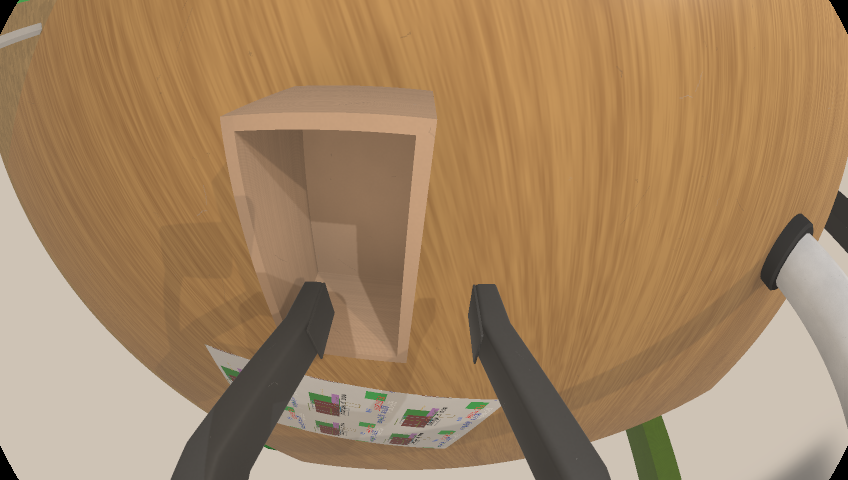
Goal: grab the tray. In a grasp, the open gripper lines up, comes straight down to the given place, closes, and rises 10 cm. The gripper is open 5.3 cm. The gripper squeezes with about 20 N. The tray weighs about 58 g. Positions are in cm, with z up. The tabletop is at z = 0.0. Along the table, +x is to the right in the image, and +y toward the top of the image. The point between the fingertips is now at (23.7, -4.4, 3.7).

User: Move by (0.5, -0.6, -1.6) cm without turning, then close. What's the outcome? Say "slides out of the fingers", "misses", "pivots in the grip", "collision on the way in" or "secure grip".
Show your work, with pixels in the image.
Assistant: Open fingertips: (352, 281) and (475, 282)
Their height above the table: 2.0 cm
Way in: clear.
The fingers overlap it by 2.8 cm from their tips.
Width at the pads: 0.4 cm
Once gripped, the pads press on it head-on.
Weight: about 58 g
Center of mass: (348, 223), 3.6 cm horizontally from the middle of where it's gripped
The pads can hold that.
Answer: secure grip
